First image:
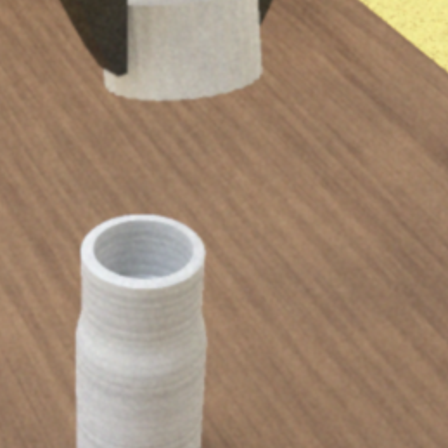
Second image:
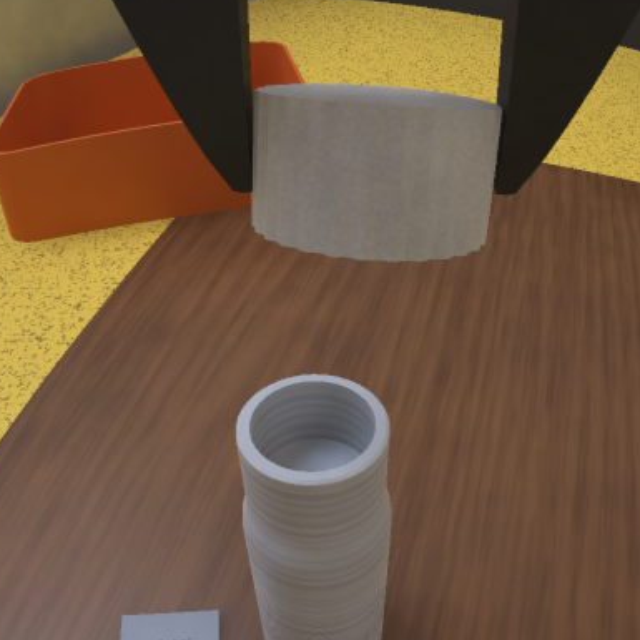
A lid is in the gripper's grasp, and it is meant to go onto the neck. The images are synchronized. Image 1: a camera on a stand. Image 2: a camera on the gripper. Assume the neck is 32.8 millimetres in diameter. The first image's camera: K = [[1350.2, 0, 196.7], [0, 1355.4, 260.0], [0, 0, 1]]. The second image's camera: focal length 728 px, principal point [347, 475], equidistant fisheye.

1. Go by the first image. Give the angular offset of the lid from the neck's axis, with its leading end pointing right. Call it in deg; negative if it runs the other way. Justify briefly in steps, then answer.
Leading end at [183, 77]
10 mm back along its center line: [180, 37]
If it were straight, that would be at [184, 41]
The difference has a component of 4.9 px left
At about 4.09 px/mm, that's 4.9 / 4.09 = 1.2 mm
Its rear end leans asin(1.2 / 10) = 7° that way, so its leading end points right
=> 7

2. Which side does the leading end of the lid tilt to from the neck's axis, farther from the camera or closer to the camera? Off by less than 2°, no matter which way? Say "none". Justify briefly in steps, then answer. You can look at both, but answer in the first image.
If it were straight, the lid would be seen about 61° from end-on
It's seen about 75° from end-on
Its rear end leans 75 - 61 = 14° farther from the camera, so its leading end points closer to the camera
=> closer

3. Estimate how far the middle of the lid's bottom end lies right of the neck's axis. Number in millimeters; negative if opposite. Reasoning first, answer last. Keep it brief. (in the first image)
Leading end at [183, 77], neck at [143, 248]
Gap along the axis ≈ 48.0 mm
Pushed straight on, it lands at [177, 235]
Its miss has a component of 33.2 px right
Scale that way ≈ 3.75 px/mm
Offset = 33.2 / 3.75 = 8.9 mm
=> 8.9

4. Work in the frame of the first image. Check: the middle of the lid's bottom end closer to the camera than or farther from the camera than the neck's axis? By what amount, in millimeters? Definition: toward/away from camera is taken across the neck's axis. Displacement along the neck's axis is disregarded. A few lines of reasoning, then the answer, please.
The first image: leading end at [183, 77], neck at [143, 248]
The second image: leading end at [369, 225], neck at [312, 423]
Let g be the gap along the axis, d the offset away from the first image's camera, and s the offset to the right in the first image
s ≈ 8.9 mm
In the first image it looks 42.5 mm out along the axis: 0.81 g + 0.59 d - 0.01 s = 42.5
In the second image it looks 10.9 mm across the axis (right is positive): 0.68 d + 0.73 s = 10.9
Solving: g = 47.9 mm, d = 6.5 mm
=> farther, 6.5 mm

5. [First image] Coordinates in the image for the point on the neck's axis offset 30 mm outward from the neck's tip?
[145, 152]

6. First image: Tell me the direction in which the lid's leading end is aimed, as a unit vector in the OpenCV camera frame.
[0.08, 0.92, 0.39]

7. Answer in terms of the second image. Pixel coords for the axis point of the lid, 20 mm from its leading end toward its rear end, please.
[377, 108]

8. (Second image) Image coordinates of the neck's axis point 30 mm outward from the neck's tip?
[307, 308]

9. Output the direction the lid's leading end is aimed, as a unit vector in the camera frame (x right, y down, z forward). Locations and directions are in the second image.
[-0.06, 0.82, 0.57]

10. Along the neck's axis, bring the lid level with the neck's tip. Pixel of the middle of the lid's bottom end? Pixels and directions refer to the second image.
[364, 426]
